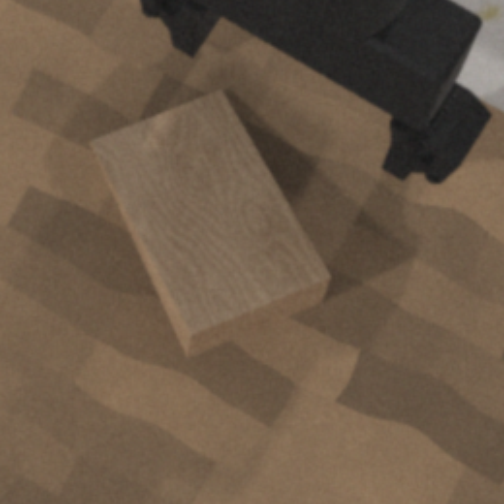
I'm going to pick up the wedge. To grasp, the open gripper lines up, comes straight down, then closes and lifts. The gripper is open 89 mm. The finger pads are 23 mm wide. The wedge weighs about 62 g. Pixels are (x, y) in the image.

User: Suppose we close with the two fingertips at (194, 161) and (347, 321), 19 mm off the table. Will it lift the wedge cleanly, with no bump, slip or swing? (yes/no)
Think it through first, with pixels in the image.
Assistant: Way in: clear.
The fingers overlap it by 12 mm from their tips.
They meet a corner or a slope.
That's too steep for friction to hold.
Answer: no
